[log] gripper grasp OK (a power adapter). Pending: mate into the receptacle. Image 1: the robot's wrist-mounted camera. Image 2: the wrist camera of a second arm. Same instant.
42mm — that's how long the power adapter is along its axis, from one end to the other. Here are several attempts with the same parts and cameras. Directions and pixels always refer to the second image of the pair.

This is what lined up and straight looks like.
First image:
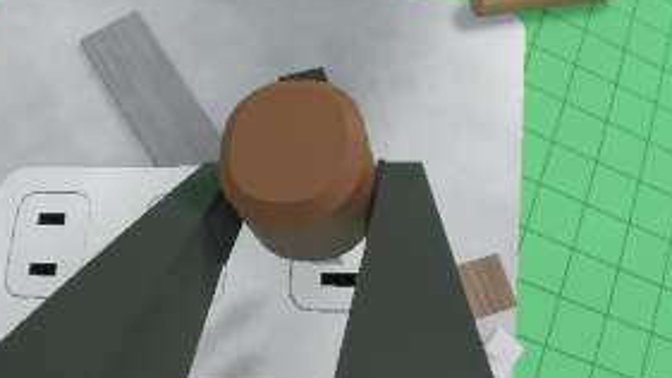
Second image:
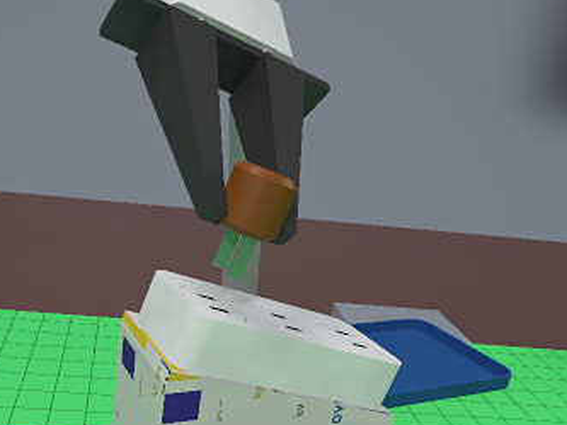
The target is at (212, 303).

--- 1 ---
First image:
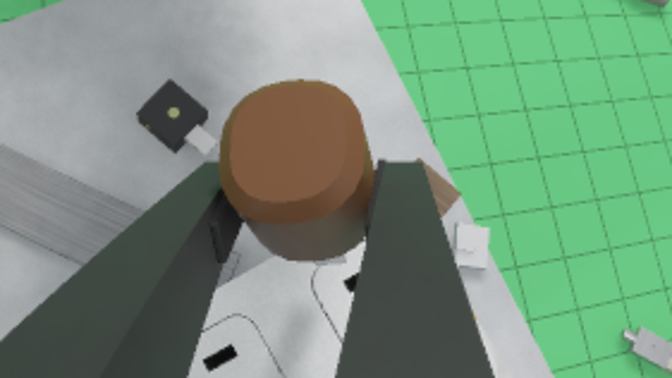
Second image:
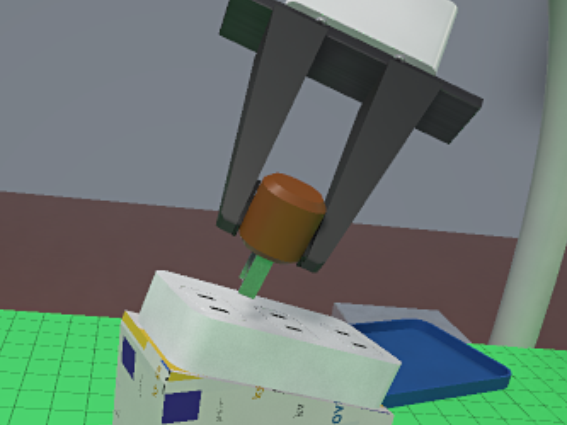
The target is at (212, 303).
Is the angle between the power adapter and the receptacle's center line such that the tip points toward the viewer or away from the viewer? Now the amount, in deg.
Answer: away, 12.8°
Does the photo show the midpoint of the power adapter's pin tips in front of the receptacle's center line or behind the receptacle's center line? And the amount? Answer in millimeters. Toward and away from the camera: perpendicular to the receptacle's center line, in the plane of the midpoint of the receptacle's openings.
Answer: in front, 14 mm
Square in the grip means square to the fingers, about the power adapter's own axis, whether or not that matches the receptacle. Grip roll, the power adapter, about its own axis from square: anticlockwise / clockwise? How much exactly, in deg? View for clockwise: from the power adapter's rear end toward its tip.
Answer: anticlockwise, 5.8°
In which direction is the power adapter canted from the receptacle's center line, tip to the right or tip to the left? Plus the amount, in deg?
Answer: left, 3.6°

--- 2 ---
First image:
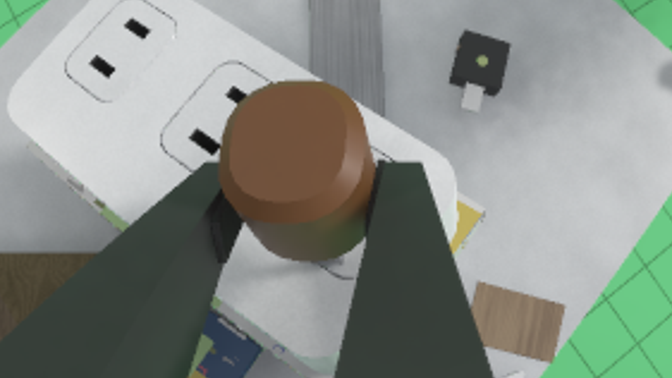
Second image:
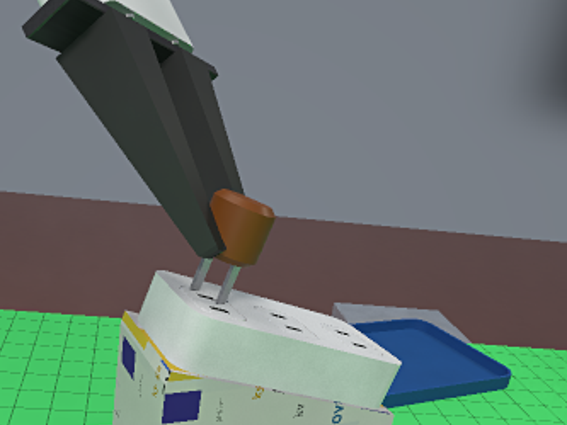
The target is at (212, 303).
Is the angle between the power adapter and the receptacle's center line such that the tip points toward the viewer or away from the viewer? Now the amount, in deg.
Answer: 0.0°
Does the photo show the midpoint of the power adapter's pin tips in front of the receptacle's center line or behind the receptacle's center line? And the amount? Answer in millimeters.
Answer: behind, 6 mm
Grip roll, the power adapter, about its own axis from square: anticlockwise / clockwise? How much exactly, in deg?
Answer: 0.0°
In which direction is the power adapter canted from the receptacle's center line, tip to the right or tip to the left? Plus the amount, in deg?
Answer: 0.0°
